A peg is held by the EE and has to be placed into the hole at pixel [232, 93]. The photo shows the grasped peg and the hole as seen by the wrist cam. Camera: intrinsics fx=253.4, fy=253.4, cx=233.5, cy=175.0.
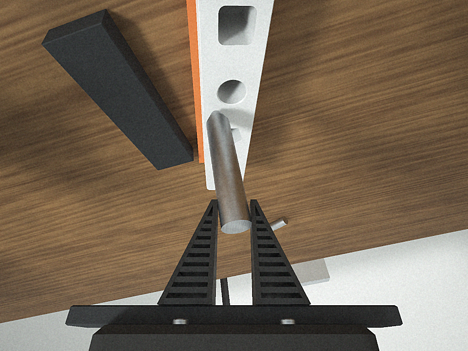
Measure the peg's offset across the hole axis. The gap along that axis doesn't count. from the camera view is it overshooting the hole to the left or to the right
to the left
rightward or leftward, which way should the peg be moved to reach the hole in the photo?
rightward
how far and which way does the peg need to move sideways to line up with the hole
11.3 mm right
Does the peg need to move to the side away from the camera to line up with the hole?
No
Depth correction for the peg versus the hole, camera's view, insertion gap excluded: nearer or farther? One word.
nearer
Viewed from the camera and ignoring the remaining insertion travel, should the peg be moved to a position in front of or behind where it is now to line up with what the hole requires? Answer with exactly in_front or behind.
in_front
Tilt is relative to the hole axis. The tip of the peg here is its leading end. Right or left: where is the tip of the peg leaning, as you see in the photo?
left
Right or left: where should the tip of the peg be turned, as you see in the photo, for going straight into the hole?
right
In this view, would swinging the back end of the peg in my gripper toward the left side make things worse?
No
